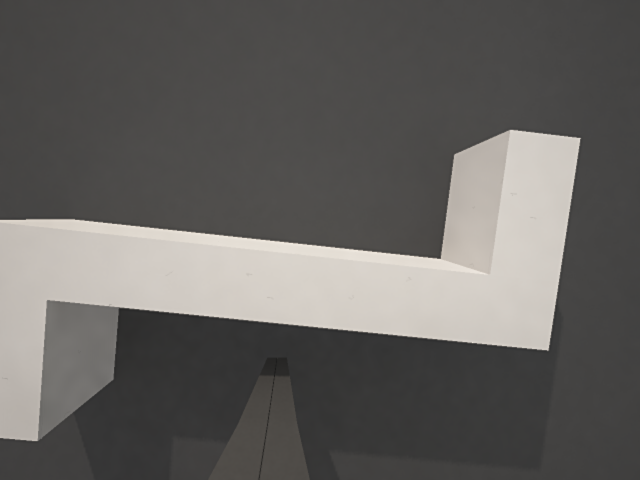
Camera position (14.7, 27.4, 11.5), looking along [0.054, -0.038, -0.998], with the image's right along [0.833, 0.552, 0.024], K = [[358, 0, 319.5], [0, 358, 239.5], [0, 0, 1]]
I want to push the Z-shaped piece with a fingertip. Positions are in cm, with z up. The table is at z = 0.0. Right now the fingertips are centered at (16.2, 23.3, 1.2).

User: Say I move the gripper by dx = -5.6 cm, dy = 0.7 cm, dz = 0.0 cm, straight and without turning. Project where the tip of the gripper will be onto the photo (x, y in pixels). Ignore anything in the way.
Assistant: (126, 236)

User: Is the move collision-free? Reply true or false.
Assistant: false

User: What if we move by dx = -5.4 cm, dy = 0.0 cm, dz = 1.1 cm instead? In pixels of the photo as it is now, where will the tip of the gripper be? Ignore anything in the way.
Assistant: (95, 267)

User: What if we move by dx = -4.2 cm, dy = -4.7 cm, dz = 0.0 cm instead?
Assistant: (69, 417)

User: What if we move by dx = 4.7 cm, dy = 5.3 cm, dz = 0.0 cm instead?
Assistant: (508, 300)
